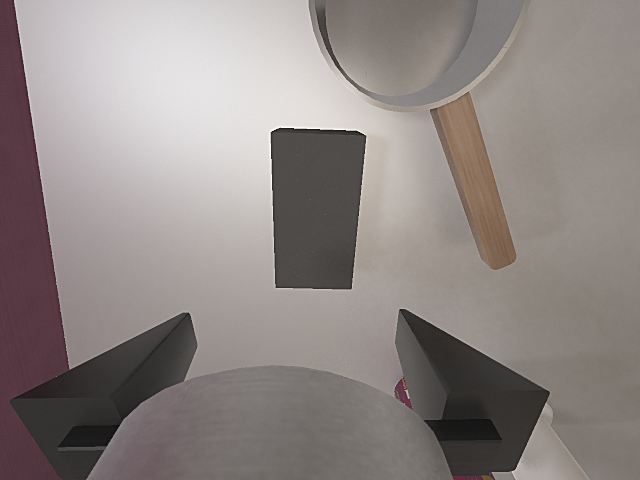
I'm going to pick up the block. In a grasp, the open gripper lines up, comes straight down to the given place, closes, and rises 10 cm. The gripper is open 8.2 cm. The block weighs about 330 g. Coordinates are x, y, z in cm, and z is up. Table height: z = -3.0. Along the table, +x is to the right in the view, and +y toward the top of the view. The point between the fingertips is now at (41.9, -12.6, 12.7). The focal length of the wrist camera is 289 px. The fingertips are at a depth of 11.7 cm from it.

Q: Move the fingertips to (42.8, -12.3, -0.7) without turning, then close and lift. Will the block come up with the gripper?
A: Yes

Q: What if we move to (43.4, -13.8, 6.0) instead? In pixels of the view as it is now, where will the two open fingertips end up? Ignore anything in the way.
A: (263, 270) and (392, 269)

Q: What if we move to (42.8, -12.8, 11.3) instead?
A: (226, 312) and (408, 309)
